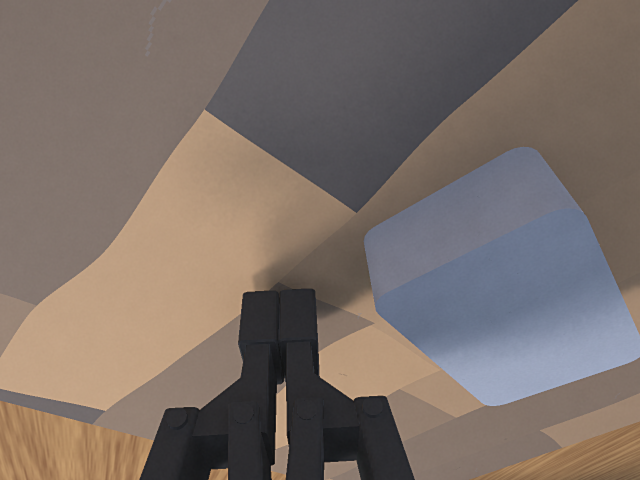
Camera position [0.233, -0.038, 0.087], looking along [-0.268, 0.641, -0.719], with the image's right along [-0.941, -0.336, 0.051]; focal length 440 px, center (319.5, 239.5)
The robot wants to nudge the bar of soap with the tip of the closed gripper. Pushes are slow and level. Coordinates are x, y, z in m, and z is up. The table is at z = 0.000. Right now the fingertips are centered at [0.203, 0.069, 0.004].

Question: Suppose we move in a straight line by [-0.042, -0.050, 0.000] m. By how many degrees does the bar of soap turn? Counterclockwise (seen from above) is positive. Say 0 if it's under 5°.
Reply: -44

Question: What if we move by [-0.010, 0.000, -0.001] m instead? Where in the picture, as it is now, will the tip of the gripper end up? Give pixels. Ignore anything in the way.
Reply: [312, 317]

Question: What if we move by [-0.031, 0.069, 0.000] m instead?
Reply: [307, 419]

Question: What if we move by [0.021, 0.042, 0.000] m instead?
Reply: [191, 373]

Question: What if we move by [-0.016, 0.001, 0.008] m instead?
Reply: [331, 347]
